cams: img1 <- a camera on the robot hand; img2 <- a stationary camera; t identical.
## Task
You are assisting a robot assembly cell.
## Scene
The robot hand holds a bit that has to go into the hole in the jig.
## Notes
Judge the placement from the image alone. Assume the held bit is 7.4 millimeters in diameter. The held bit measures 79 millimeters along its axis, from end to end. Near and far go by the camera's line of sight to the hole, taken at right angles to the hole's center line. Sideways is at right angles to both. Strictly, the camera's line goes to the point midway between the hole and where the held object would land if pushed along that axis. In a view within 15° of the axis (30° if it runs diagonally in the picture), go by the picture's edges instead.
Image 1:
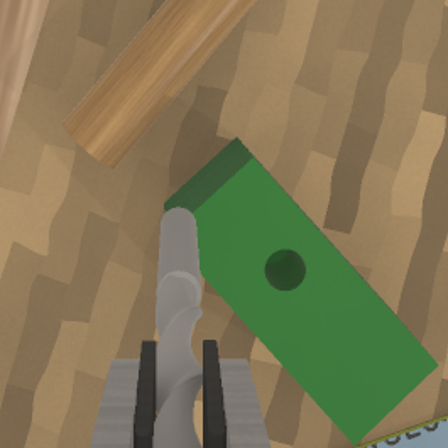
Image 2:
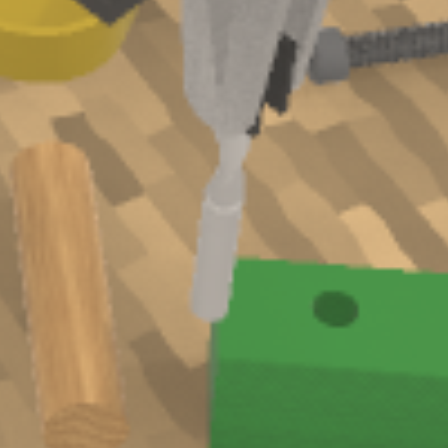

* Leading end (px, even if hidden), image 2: (208, 307)

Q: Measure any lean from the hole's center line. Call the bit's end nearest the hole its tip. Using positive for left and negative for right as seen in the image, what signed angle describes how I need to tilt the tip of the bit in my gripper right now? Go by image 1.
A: 3.6°

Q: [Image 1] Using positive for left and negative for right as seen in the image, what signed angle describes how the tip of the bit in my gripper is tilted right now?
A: -3.6°
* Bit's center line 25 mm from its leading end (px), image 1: (178, 269)
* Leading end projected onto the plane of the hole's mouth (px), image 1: (176, 213)
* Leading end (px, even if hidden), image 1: (178, 223)
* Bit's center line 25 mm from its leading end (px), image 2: (219, 229)
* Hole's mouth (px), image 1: (285, 270)
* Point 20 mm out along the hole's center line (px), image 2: (344, 241)

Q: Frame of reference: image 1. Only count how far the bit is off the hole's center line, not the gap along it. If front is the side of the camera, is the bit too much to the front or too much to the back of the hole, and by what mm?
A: Too much to the front, 20.6 mm.

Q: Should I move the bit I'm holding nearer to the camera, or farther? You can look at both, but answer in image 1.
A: I should move it farther.
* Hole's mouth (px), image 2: (335, 308)
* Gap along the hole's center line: 8.5 mm
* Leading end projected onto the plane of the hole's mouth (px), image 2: (206, 336)

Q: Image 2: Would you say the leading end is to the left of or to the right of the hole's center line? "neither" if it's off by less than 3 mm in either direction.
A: Left

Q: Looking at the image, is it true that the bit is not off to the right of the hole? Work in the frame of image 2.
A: Yes
